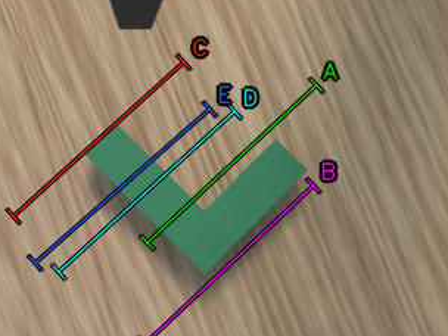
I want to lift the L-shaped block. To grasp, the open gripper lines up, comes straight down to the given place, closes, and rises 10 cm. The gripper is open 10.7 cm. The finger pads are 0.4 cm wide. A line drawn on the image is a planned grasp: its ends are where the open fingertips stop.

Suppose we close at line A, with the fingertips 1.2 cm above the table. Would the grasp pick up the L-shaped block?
Yes.
